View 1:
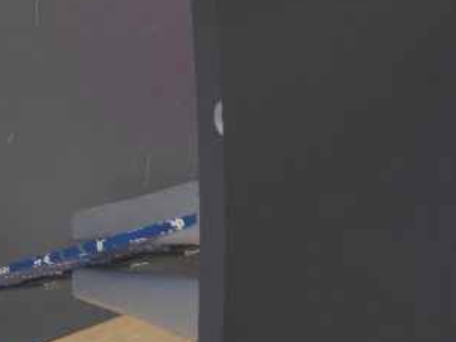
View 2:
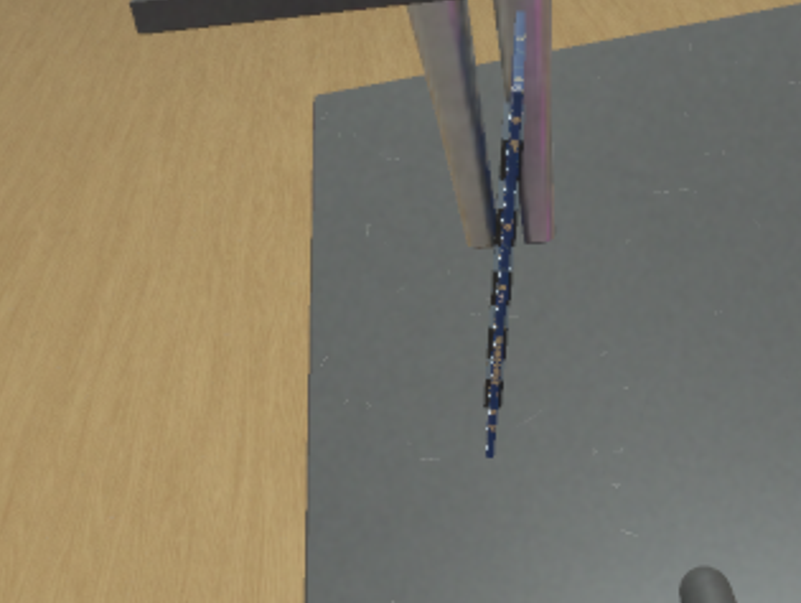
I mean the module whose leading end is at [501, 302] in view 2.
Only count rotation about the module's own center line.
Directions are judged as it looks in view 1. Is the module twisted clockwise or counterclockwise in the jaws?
counterclockwise
